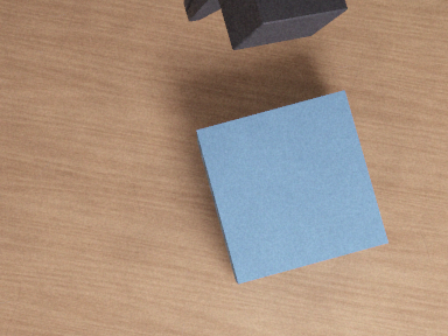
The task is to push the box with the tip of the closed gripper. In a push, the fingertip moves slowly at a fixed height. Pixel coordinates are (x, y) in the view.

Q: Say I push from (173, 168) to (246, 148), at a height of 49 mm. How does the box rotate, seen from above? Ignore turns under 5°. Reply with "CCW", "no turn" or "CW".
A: CW

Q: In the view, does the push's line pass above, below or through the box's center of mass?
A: Above it

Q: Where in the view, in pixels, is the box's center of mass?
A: (288, 189)

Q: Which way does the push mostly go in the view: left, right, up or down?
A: right
